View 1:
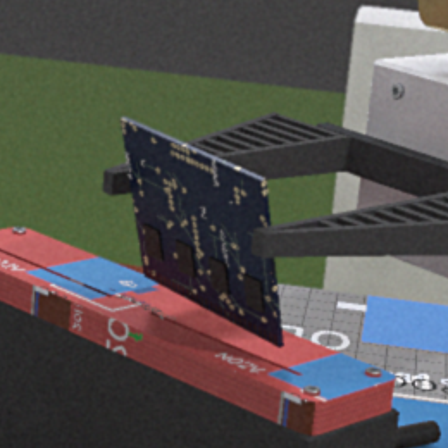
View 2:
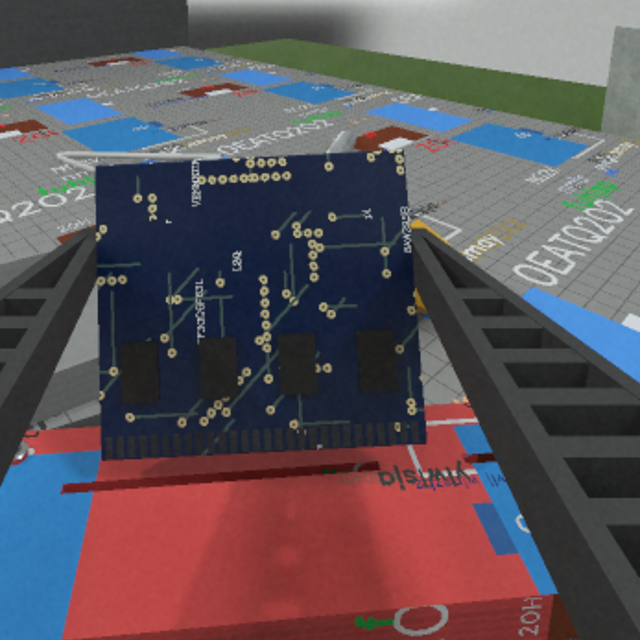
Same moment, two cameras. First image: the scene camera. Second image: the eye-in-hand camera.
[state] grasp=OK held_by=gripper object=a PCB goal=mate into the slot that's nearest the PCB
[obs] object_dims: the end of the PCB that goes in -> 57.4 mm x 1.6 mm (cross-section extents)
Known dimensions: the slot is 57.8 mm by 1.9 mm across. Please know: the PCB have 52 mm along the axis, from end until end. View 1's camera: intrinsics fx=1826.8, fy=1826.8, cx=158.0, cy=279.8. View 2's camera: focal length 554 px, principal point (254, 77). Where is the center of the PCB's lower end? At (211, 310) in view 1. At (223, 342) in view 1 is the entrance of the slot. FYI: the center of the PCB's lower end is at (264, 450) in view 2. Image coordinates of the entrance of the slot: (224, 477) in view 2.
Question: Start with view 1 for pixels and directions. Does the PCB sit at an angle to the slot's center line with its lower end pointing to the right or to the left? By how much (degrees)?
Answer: right, 10.9 deg

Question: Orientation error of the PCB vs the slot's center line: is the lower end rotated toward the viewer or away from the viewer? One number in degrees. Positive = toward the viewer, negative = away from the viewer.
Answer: -14.9

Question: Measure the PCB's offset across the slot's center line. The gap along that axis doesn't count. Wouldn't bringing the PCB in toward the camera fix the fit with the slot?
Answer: Yes

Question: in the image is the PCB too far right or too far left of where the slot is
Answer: too far left

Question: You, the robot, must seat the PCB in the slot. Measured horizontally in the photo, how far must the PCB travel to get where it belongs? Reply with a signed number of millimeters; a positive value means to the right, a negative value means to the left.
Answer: +4 mm

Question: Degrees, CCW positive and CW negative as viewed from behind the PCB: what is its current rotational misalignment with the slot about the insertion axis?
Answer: -4.6°

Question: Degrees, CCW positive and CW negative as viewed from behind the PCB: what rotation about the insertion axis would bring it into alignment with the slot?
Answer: 4.6°

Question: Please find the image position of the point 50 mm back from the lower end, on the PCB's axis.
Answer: (190, 152)

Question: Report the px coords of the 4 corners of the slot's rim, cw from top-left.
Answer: (149, 313), (154, 312), (302, 373), (297, 375)

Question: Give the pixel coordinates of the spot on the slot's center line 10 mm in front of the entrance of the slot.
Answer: (226, 308)

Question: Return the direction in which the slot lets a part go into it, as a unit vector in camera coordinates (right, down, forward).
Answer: [-0.09, 0.95, 0.31]

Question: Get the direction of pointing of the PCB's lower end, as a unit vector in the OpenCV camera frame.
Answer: [0.12, 0.84, 0.52]

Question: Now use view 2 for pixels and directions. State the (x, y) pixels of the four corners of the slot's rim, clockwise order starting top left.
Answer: (66, 483), (375, 461), (378, 470), (63, 493)

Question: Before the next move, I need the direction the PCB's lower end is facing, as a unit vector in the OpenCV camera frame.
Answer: [0.05, 0.99, -0.10]

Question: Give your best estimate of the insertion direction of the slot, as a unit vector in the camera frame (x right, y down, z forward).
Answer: [0.00, 0.98, 0.21]

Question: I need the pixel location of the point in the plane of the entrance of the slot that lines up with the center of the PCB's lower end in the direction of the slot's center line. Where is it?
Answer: (264, 482)

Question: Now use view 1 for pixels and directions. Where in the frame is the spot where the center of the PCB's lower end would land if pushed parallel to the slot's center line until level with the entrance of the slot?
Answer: (209, 333)
